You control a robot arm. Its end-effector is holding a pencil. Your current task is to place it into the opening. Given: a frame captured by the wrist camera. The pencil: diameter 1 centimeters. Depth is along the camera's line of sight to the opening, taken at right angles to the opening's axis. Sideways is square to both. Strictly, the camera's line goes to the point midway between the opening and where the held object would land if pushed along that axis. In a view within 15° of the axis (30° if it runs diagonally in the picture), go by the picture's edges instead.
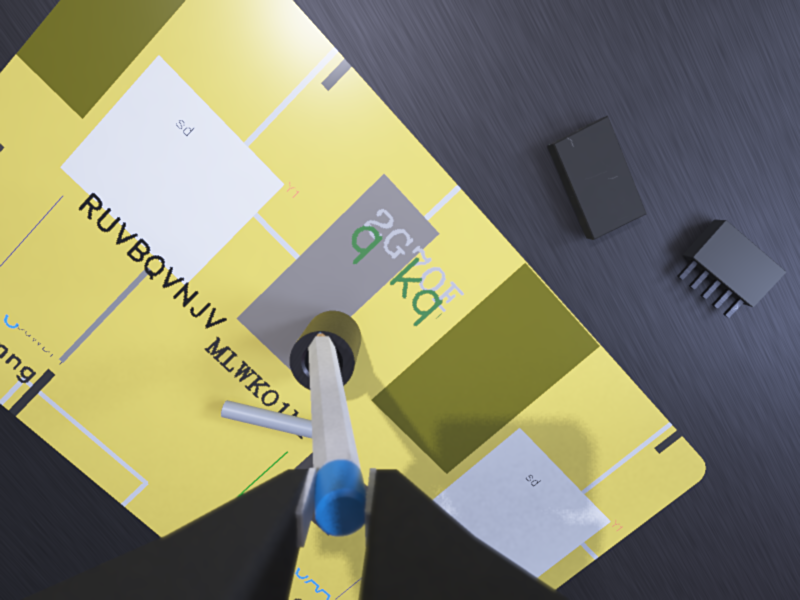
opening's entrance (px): (322, 362)
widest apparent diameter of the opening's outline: 37 px
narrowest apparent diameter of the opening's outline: 34 px
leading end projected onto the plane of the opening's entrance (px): (322, 329)
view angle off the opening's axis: 22°

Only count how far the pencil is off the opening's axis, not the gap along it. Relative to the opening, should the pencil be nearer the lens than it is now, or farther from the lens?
Farther

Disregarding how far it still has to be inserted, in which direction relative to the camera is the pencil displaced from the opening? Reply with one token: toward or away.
toward
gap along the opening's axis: 0.58 cm

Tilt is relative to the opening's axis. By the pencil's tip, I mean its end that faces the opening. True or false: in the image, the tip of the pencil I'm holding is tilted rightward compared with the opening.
False

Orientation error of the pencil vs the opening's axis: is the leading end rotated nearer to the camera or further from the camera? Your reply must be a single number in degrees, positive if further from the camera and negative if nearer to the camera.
5
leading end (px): (320, 333)
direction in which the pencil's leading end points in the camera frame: [-0.19, -0.21, 0.96]
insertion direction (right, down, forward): [0.00, -0.21, 0.98]
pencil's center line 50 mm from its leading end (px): (325, 375)
